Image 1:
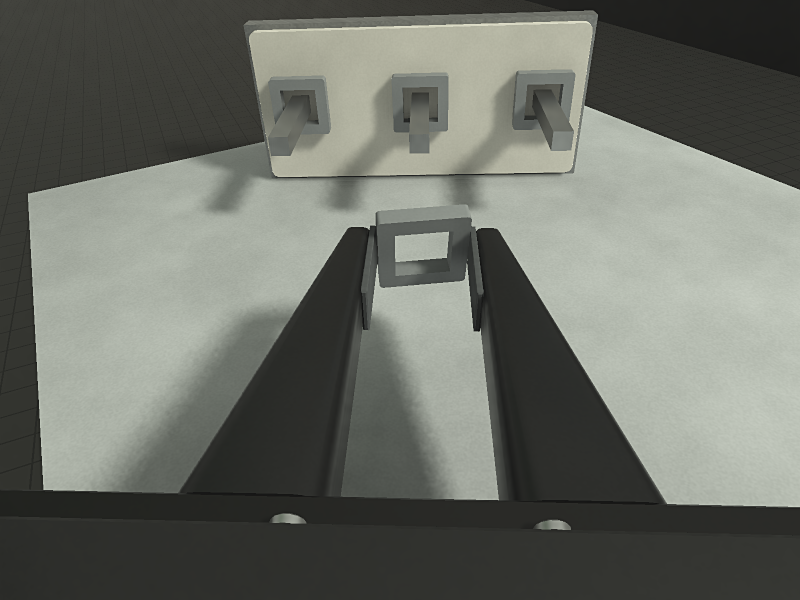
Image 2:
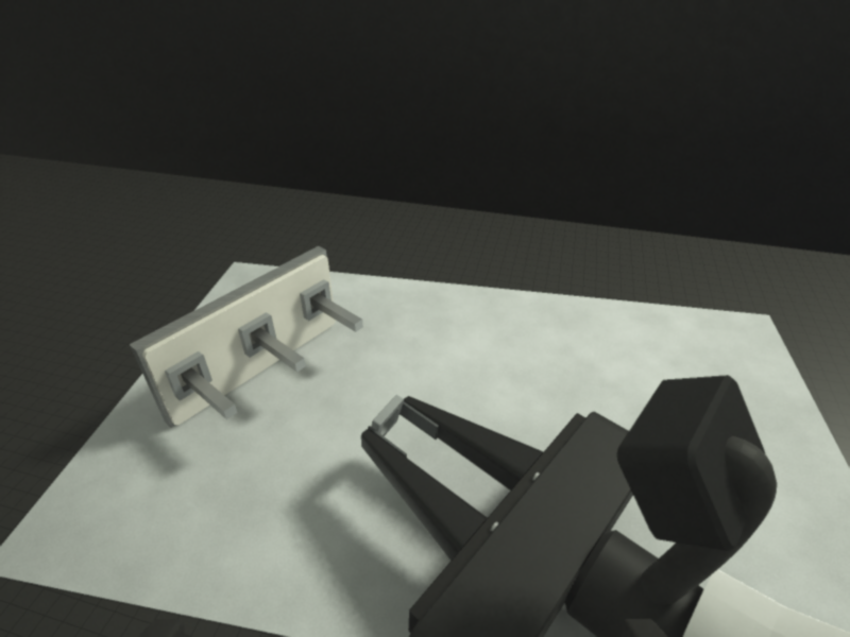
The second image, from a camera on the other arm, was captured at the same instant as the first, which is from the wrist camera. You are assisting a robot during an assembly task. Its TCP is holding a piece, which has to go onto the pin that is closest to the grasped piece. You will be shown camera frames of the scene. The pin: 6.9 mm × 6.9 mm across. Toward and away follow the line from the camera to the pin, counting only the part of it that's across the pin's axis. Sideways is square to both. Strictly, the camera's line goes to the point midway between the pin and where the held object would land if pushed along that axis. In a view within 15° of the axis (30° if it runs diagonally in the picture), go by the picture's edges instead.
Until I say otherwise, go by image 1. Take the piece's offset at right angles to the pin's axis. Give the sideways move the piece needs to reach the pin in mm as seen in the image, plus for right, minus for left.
-1 mm
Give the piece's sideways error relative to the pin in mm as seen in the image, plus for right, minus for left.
+1 mm
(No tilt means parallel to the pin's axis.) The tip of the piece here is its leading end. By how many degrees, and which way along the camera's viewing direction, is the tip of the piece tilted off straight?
13° toward the camera
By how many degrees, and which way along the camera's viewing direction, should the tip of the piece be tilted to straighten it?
13° away from the camera
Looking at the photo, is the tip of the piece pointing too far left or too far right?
It's pointing too far left.
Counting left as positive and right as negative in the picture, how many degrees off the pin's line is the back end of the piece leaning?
-8°
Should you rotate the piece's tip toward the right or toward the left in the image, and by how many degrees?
Toward the right, 8°
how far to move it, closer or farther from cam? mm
farther, 2 mm
